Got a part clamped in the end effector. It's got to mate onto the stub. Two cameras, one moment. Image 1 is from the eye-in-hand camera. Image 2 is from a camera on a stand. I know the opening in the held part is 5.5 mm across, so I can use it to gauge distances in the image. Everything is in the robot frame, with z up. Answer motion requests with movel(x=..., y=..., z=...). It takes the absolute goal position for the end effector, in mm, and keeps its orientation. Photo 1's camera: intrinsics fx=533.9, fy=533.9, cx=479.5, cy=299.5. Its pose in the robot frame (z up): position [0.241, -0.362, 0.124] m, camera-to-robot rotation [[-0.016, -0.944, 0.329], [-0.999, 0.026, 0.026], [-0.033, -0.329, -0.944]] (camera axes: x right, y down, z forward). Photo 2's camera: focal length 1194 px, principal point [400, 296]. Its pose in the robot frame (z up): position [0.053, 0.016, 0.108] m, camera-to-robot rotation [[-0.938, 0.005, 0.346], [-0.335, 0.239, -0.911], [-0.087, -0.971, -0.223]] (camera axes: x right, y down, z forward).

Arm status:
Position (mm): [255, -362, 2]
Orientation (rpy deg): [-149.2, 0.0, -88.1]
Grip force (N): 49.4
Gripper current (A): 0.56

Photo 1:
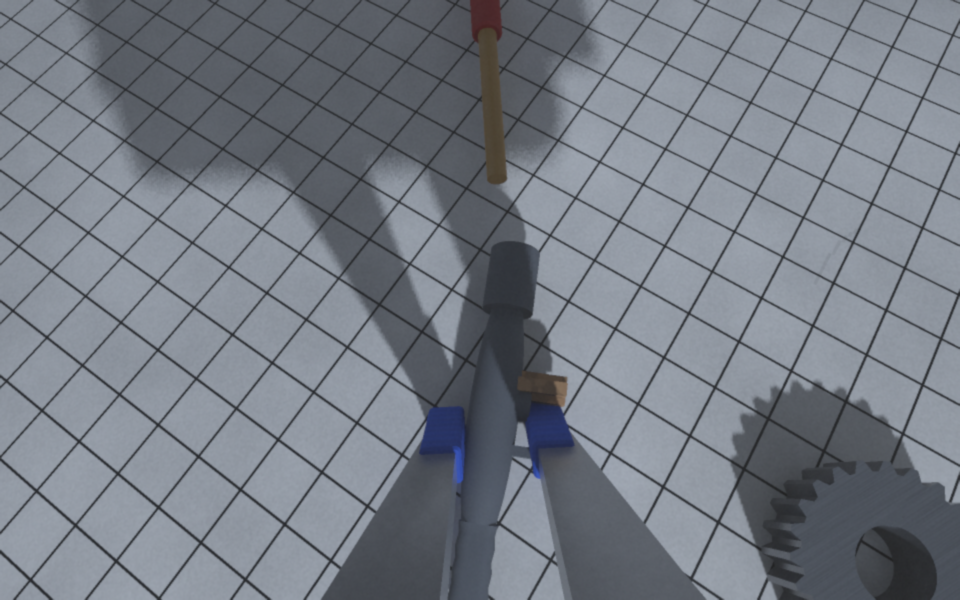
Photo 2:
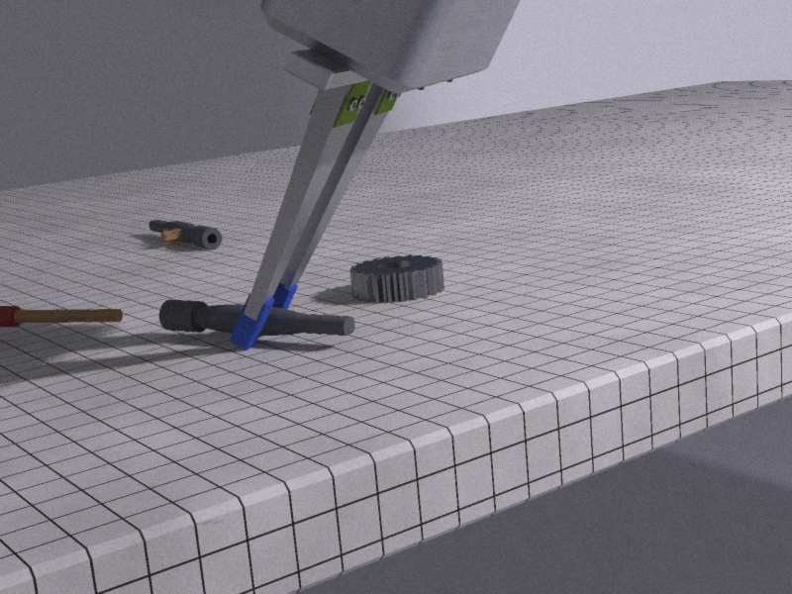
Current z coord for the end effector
2 mm

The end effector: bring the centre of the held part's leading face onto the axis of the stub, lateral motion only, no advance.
movel(x=255, y=-359, z=3)
